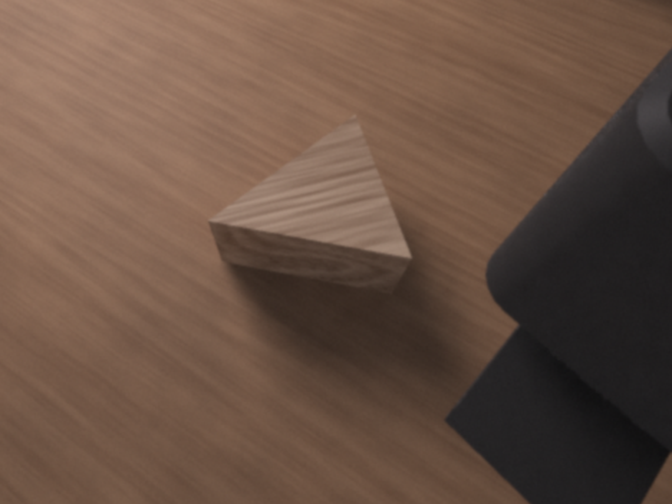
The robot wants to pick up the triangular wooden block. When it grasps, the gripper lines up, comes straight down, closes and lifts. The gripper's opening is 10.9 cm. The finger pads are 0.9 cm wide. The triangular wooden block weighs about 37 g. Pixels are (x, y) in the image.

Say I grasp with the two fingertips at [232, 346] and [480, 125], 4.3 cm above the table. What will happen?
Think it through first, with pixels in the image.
Way in: clear.
Between the pads: nothing. They close 0.6 cm short of it.
Answer: The fingers miss it, and close on air.
